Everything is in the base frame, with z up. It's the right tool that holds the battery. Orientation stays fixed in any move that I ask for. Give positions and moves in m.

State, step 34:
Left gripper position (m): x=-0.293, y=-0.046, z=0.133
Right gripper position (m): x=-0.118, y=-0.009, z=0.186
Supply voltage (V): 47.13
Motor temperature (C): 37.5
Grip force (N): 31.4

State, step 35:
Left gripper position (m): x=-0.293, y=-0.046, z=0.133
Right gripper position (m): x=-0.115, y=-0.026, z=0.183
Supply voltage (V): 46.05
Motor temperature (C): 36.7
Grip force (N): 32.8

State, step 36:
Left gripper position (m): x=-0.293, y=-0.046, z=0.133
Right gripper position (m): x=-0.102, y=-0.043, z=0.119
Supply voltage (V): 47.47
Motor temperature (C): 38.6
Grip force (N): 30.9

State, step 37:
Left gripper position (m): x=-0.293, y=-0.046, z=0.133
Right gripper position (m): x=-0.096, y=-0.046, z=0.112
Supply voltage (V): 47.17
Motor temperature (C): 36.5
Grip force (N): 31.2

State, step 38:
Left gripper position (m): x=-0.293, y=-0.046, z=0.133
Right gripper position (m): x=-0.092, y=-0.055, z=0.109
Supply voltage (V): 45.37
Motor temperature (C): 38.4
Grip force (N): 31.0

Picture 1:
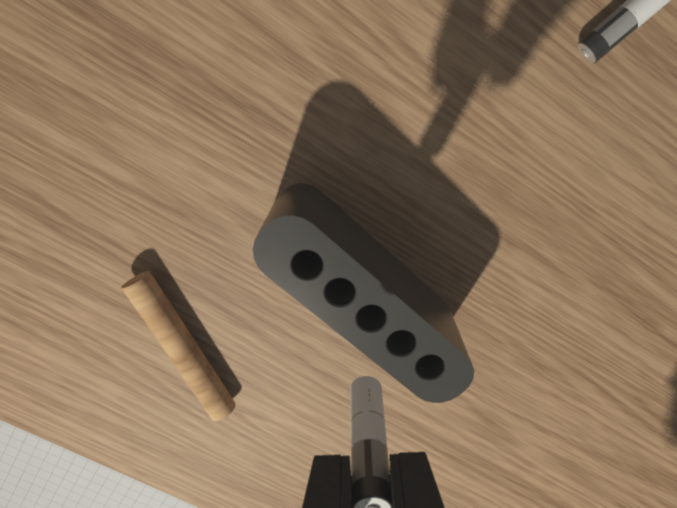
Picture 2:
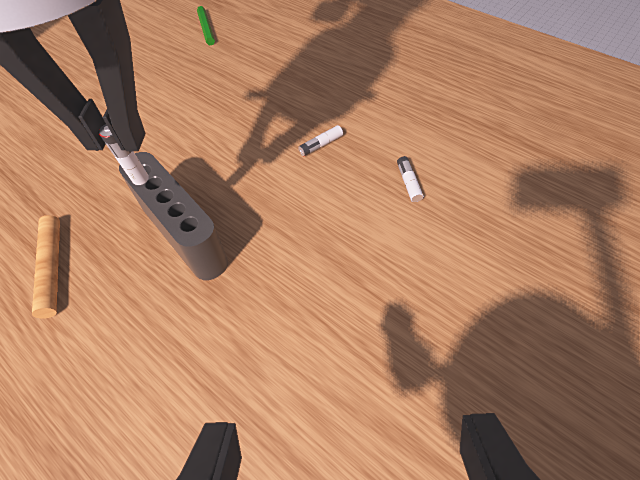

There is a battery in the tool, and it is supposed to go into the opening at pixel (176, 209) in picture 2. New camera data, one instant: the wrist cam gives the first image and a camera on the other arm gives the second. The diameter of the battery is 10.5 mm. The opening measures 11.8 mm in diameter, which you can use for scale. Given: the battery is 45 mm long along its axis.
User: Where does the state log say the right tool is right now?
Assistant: x=-0.092, y=-0.055, z=0.109

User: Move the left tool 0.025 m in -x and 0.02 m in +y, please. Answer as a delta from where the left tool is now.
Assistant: x=-0.025, y=0.020, z=0.000

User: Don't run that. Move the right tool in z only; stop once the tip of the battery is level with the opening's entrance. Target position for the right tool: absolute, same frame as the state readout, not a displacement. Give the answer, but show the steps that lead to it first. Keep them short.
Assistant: Now at x=-0.092, y=-0.055, z=0.109
Move by x=0.000, y=0.000, z=-0.029
x: -0.092 + 0.000 = -0.092
y: -0.055 + 0.000 = -0.055
z: 0.109 - 0.029 = 0.080
Answer: x=-0.092, y=-0.055, z=0.080
